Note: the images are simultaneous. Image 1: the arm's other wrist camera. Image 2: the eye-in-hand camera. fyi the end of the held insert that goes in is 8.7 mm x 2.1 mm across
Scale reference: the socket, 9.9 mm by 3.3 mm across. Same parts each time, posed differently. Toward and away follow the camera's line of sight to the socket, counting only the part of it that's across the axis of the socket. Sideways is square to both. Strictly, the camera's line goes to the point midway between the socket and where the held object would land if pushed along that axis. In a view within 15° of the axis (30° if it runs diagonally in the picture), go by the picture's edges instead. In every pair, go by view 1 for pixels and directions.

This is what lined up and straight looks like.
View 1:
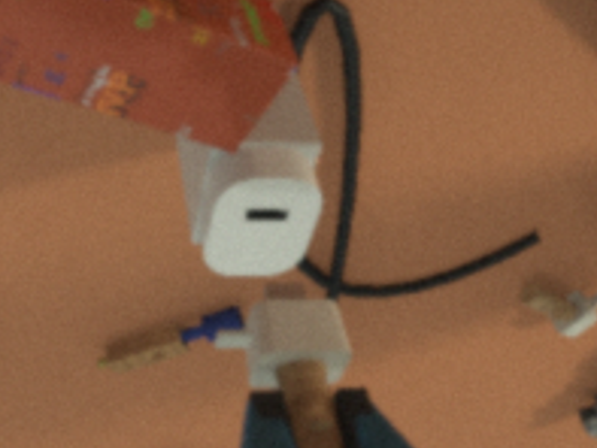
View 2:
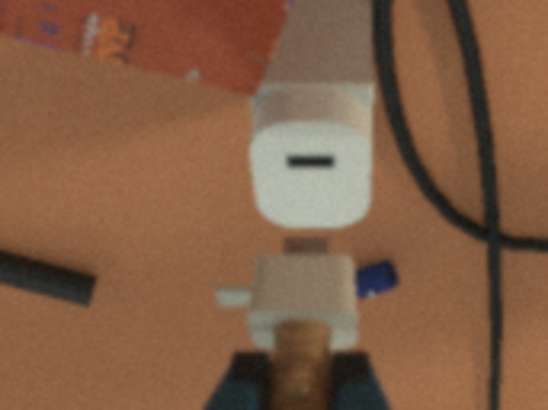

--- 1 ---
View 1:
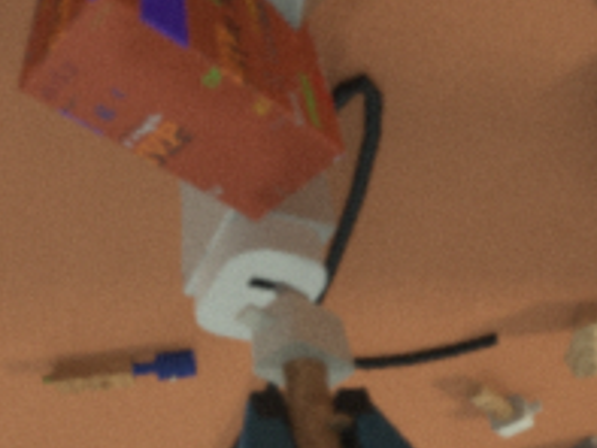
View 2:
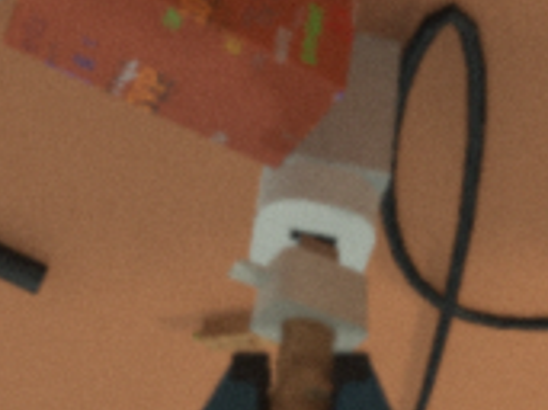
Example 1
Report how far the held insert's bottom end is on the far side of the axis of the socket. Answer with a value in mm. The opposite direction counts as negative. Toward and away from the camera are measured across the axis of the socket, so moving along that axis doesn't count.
-8
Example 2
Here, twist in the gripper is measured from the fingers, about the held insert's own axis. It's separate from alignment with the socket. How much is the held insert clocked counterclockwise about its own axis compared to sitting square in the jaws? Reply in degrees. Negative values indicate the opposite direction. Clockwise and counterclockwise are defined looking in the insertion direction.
-31
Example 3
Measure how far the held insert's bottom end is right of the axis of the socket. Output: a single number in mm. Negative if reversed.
5
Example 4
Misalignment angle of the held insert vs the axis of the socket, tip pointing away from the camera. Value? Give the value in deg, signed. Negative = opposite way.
2
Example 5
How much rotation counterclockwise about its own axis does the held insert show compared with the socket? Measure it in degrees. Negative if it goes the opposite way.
-20

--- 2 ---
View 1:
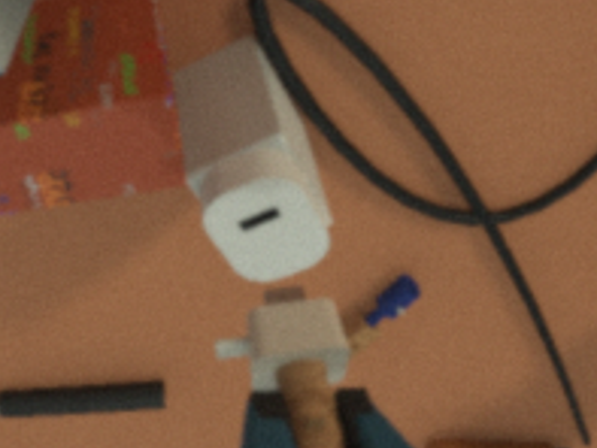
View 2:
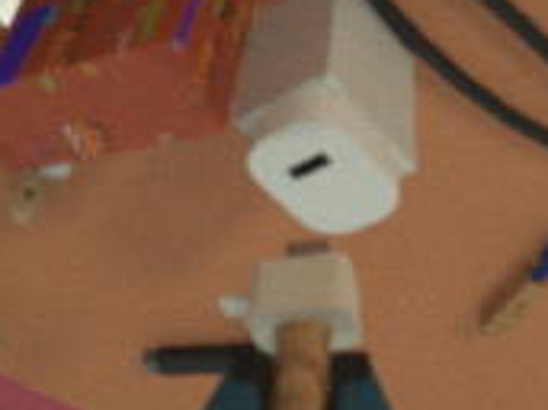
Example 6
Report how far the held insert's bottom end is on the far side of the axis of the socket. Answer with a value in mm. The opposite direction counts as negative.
-1
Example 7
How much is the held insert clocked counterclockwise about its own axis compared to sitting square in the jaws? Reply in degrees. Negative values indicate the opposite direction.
11
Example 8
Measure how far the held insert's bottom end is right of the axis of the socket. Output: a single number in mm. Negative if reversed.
2
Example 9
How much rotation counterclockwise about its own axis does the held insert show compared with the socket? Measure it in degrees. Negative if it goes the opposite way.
-24

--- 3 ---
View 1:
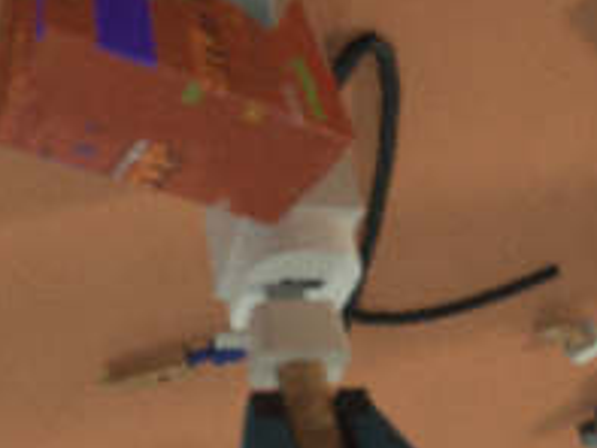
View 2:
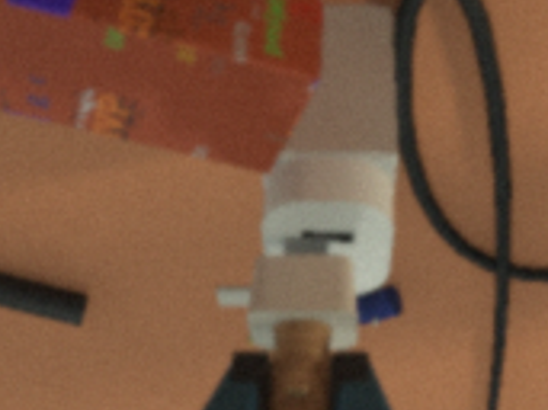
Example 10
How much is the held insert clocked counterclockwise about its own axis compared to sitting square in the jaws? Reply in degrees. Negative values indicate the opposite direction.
0
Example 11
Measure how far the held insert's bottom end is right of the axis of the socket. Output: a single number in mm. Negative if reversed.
-4
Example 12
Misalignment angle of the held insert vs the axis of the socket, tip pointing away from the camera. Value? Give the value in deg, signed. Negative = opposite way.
3
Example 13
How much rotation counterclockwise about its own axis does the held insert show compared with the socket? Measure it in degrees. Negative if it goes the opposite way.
2
